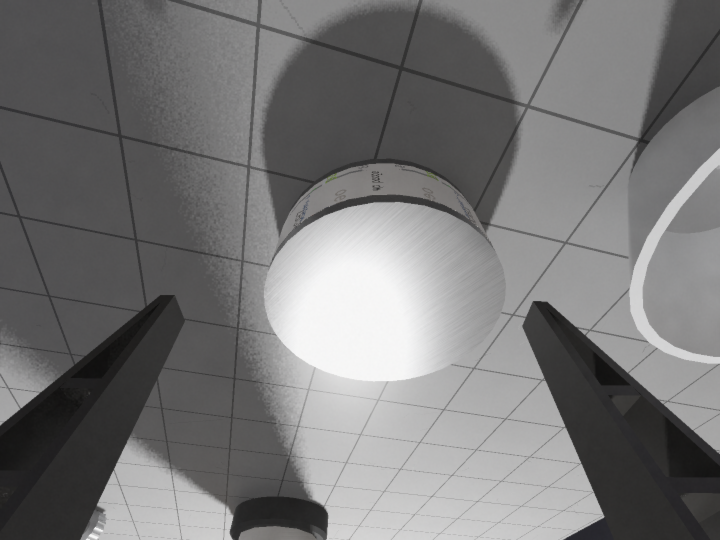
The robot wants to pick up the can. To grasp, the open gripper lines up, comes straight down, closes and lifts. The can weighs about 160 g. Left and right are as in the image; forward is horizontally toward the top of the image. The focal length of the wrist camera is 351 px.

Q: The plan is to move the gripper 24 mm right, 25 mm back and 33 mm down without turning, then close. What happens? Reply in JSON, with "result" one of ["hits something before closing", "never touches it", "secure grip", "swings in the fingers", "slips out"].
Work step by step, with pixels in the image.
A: Open fingertips: (294, 296) and (538, 300)
Their height above the table: 21 mm
Way in: a finger hits the can at (290, 330).
Answer: {"result": "hits something before closing"}

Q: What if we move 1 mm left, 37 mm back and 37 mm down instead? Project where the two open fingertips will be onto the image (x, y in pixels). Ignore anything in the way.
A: (240, 310) and (468, 313)

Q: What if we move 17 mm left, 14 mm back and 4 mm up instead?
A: (131, 350) and (462, 355)

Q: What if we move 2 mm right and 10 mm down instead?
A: (201, 285) and (522, 290)

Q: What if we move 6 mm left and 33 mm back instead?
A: (194, 380) and (482, 384)

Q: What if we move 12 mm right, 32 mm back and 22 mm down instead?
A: (261, 329) and (514, 332)
